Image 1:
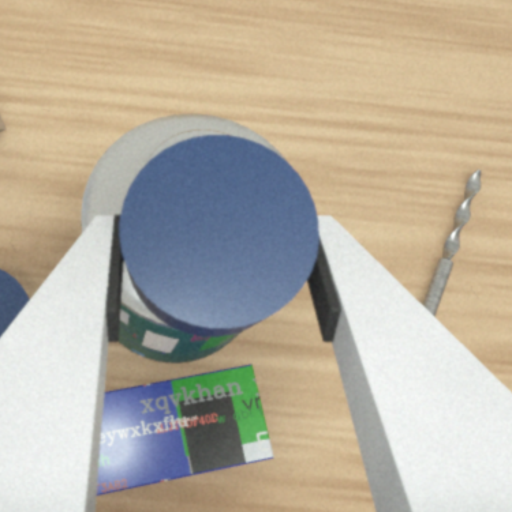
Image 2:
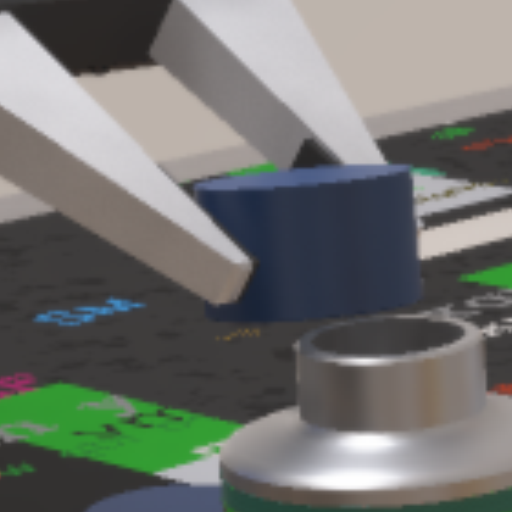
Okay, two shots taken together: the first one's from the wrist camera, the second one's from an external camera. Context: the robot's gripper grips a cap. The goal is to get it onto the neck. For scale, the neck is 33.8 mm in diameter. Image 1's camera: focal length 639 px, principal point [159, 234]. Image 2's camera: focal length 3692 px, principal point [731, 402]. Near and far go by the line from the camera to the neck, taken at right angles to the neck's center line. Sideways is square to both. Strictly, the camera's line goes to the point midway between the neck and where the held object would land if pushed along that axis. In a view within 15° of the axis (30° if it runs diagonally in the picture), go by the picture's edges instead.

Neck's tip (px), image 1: [206, 188]
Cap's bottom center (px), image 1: [210, 252]
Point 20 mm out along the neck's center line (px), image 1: [220, 153]
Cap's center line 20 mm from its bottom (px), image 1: [217, 232]
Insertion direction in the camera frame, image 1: [-0.07, 0.31, 0.95]
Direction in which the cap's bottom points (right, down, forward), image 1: [0.00, 0.23, 0.97]
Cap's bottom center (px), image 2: [314, 307]
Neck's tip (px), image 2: [388, 336]
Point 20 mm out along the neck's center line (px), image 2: [381, 227]
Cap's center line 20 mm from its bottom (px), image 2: [304, 198]
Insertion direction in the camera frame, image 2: [0.04, 0.97, 0.26]
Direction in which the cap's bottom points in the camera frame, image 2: [0.08, 0.99, 0.15]
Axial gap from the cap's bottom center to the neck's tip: 3.5 mm
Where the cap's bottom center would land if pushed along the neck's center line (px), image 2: [316, 326]
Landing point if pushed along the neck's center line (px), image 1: [207, 256]

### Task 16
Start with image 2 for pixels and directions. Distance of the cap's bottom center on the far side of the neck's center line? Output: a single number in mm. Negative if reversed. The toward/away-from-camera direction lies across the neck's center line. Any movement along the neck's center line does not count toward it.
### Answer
11.8

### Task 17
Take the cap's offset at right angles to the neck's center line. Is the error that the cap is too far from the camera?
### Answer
Yes

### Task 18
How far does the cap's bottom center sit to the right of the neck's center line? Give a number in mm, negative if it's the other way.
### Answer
-12.9

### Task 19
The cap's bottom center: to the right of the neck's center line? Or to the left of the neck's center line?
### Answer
Left

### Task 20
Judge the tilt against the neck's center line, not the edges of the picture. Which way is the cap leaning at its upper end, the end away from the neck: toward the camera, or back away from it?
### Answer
Back away from it

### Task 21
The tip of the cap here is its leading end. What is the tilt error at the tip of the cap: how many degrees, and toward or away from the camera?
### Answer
6.7° toward the camera

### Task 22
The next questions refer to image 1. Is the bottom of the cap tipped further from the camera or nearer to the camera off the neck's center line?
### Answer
Further

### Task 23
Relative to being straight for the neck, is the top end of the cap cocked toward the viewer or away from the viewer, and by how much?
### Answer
Toward the viewer, 6.6°

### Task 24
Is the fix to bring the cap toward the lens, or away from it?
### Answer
Away from the lens, 16.1 mm.

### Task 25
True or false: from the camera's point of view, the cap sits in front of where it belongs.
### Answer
True
